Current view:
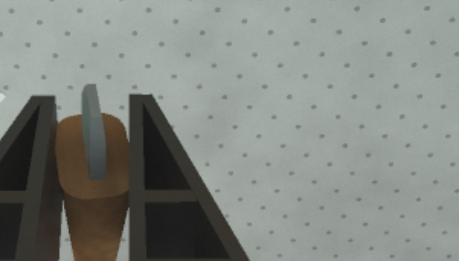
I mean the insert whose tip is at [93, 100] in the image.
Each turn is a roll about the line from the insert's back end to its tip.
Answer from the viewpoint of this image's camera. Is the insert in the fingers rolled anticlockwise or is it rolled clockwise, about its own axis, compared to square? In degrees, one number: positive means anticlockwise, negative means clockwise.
+9.0

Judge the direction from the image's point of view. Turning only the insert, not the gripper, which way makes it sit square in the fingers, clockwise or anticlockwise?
clockwise

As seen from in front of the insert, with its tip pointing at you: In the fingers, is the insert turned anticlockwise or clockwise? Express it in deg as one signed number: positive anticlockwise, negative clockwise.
+9.0
